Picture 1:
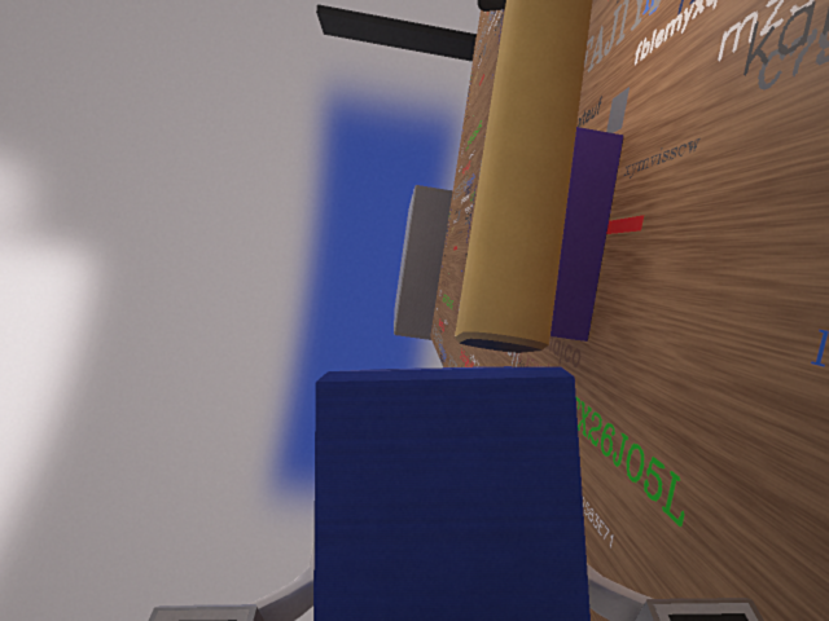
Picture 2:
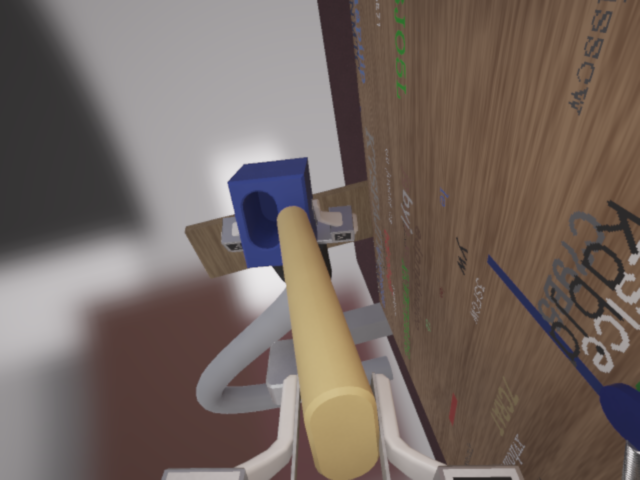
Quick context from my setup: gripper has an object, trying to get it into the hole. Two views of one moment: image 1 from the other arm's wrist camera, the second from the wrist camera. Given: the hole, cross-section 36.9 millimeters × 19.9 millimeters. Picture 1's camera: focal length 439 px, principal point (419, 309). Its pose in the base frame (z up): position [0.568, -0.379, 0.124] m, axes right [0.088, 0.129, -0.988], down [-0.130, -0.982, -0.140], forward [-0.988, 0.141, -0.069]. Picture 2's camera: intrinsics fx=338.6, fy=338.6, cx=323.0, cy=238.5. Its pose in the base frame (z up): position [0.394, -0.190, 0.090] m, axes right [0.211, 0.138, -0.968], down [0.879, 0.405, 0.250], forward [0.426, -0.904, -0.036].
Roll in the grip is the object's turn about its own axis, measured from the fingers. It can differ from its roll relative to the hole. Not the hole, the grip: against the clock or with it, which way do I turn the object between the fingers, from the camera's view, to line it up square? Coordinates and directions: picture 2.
with
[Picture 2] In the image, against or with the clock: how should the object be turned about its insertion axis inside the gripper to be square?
with the clock
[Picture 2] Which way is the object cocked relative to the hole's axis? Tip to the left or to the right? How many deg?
9.5° left
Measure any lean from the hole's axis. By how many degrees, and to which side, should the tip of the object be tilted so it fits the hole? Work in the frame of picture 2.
9.5° to the right
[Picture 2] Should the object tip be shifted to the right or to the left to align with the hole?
Left
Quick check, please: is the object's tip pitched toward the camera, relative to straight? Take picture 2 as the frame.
No
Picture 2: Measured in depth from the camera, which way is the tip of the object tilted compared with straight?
Away from the camera
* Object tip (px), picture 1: (496, 346)
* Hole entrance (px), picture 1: (414, 368)
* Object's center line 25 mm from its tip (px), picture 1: (511, 239)
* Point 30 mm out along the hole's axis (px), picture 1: (411, 247)
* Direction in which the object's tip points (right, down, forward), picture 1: [-0.16, 0.98, -0.12]
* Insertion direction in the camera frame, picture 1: [0.02, 0.99, -0.13]
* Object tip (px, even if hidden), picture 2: (295, 233)
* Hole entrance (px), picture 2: (262, 221)
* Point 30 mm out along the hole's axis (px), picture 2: (252, 245)
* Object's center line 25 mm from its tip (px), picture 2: (299, 252)
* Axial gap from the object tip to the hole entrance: 4.6 mm
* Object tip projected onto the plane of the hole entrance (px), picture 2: (295, 230)
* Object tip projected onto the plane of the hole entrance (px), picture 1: (496, 367)
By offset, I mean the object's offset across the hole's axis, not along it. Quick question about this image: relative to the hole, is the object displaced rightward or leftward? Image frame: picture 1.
It's displaced rightward.
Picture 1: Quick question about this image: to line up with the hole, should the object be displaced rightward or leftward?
It should be displaced leftward.
